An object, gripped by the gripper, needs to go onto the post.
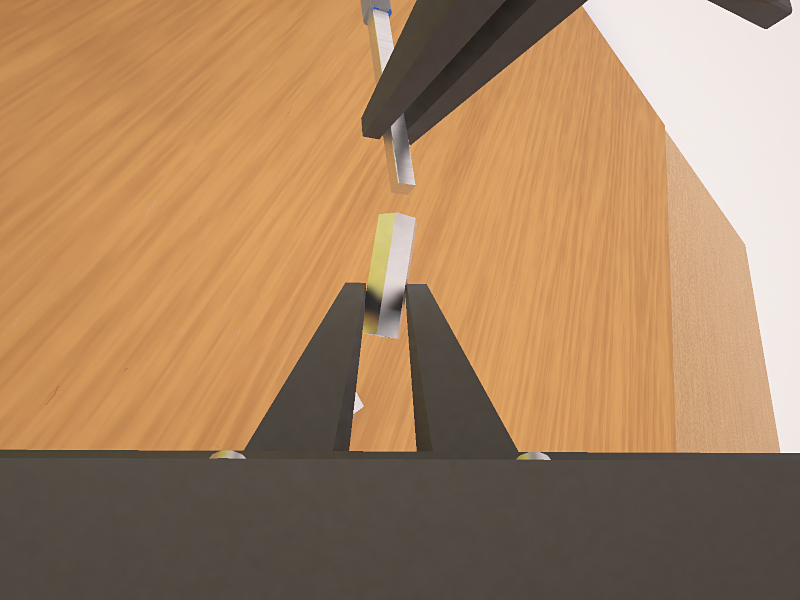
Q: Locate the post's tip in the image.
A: (403, 189)
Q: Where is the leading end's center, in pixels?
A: (398, 218)
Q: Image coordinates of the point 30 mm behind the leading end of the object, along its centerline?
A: (383, 311)
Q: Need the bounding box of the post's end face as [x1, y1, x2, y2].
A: [390, 182, 416, 194]
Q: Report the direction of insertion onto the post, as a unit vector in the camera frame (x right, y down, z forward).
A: [-0.13, -0.96, 0.26]
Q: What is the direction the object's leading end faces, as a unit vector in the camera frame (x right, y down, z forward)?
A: [0.15, -0.98, 0.11]
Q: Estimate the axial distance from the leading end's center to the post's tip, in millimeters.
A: 11.3 mm
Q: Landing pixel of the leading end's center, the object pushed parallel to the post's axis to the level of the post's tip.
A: (393, 187)
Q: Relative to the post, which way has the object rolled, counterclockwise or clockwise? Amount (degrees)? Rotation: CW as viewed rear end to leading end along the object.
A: counterclockwise, 1 deg
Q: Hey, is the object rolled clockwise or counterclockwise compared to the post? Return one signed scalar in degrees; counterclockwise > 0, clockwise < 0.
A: 1
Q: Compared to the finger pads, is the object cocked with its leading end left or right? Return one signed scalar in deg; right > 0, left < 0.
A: 8
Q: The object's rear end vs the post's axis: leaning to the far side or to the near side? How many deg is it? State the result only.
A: far side, 8 deg
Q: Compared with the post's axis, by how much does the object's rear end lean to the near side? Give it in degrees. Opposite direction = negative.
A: -8
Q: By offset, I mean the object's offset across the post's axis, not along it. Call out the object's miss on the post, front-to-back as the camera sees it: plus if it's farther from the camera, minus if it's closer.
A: -2.0 mm
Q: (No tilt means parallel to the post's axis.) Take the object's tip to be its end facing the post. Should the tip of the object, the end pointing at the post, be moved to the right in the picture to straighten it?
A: No
